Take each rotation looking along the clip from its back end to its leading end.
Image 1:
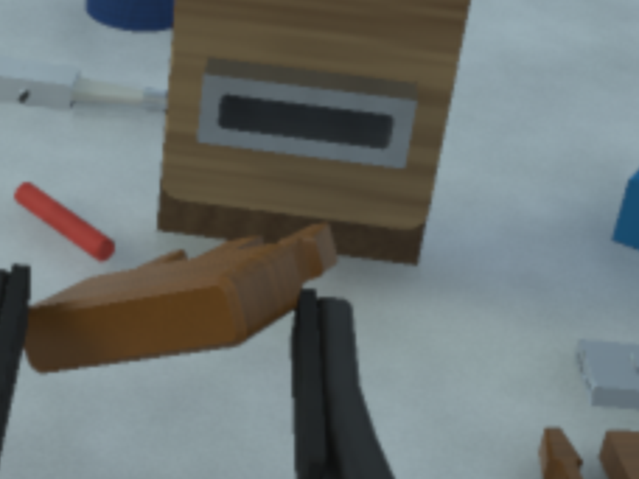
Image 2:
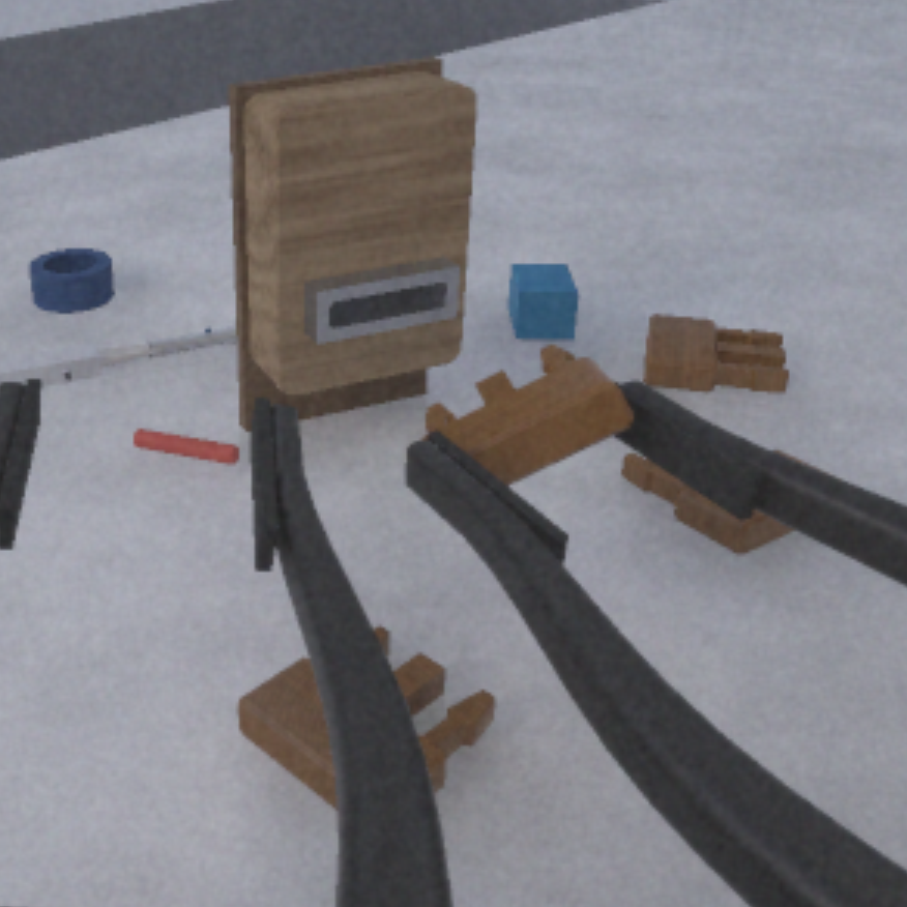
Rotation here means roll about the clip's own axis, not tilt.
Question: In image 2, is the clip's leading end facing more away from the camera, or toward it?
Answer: Away

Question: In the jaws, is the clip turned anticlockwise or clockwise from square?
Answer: Anticlockwise
